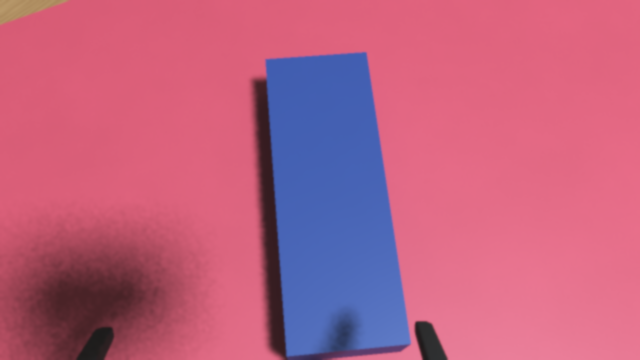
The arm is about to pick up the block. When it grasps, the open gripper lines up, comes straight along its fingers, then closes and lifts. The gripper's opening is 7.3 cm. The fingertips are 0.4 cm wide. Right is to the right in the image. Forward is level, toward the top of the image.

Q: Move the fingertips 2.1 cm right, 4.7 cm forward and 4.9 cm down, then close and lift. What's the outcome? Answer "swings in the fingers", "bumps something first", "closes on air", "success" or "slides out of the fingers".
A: success

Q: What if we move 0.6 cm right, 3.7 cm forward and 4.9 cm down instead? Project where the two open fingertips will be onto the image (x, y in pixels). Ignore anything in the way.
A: (190, 243) and (401, 240)

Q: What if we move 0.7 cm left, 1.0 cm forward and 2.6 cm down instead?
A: (122, 309) and (373, 305)

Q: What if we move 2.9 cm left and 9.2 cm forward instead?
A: (60, 21) and (302, 19)

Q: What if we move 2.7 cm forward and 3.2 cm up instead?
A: (82, 179) and (433, 174)
